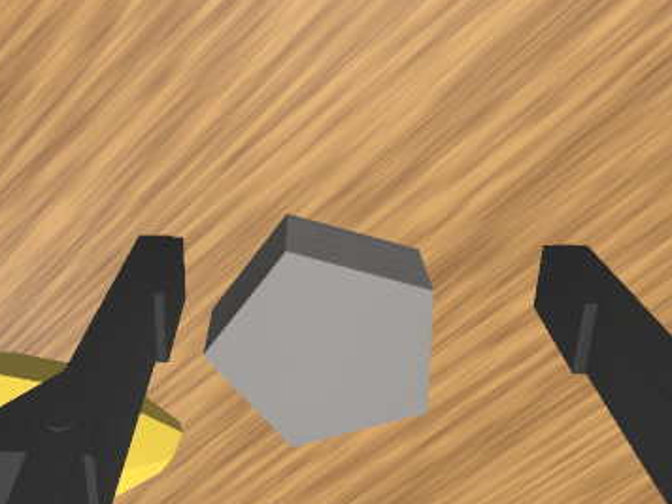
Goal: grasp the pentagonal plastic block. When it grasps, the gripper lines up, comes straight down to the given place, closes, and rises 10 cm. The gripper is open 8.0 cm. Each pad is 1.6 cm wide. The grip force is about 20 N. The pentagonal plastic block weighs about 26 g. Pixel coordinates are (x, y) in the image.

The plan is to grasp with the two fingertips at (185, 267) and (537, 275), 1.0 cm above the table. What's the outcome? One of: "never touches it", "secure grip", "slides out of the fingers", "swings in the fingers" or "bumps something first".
secure grip
